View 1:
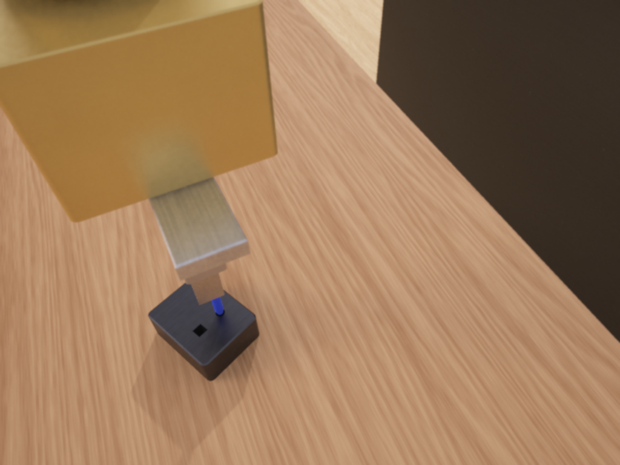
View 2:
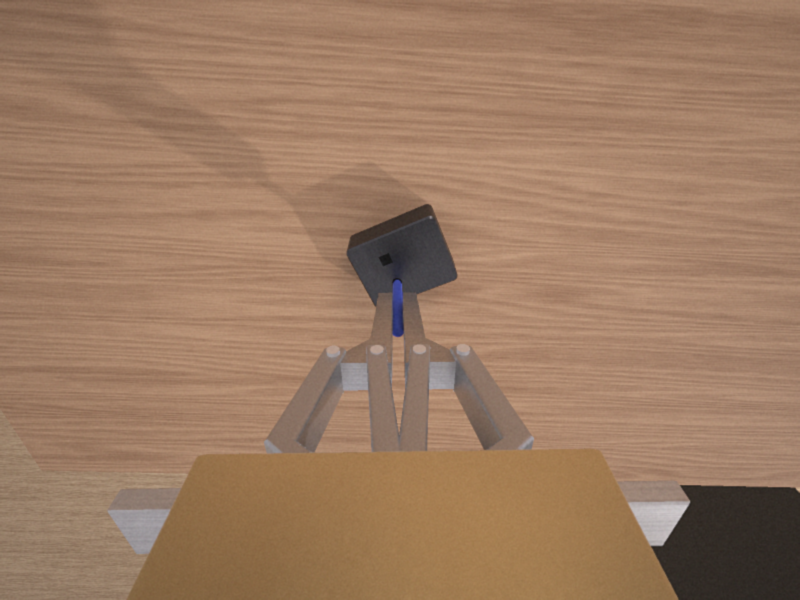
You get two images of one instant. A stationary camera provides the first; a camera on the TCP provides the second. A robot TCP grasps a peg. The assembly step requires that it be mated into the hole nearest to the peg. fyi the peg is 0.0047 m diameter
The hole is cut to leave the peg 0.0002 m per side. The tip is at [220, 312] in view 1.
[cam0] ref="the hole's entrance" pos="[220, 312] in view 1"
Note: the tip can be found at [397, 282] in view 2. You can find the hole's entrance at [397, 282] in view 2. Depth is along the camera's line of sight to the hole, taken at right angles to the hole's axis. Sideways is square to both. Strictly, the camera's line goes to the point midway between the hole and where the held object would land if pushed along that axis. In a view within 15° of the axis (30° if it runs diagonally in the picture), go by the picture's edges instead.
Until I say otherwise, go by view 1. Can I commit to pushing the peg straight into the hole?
Yes. It's lined up and straight, so slide it straight in.
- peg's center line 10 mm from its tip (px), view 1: [216, 301]
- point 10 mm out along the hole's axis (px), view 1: [216, 301]
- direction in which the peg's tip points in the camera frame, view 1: [0.03, 0.65, 0.76]
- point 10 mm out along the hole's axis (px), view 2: [397, 292]
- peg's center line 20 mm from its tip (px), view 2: [397, 303]
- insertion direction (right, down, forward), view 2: [-0.01, -0.52, 0.85]
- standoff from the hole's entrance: 0.000 m
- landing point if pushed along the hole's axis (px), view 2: [397, 282]
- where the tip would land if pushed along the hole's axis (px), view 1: [220, 312]
